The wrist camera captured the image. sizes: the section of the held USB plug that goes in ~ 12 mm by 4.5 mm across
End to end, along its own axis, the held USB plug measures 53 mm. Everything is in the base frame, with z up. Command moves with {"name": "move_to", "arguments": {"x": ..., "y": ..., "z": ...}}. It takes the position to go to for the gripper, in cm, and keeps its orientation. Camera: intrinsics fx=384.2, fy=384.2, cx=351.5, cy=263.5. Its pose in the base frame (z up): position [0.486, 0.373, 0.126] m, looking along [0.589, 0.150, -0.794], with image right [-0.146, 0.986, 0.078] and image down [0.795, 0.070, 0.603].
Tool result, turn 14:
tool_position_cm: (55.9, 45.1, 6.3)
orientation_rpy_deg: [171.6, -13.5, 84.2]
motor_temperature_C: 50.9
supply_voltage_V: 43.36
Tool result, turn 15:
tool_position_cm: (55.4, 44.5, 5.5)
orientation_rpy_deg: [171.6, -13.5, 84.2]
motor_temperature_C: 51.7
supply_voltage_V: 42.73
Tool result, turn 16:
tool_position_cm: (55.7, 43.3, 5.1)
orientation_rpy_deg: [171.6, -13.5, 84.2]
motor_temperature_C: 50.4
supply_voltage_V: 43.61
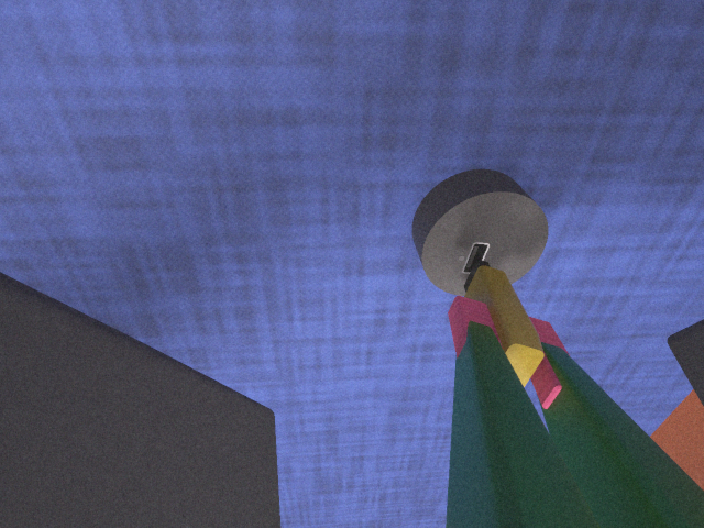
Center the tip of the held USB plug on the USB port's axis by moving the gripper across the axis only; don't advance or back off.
{"name": "move_to", "arguments": {"x": 55.2, "y": 43.2, "z": 5.1}}
